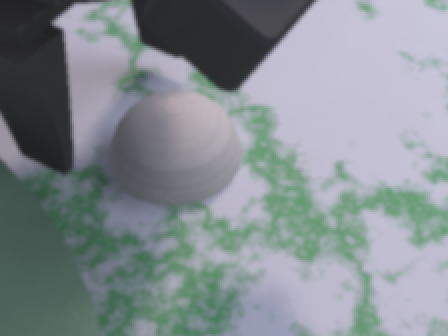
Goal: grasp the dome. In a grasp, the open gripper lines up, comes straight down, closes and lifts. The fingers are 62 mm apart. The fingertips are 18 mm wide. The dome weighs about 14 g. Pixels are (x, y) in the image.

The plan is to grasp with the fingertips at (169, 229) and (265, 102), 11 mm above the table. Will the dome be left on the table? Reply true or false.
true
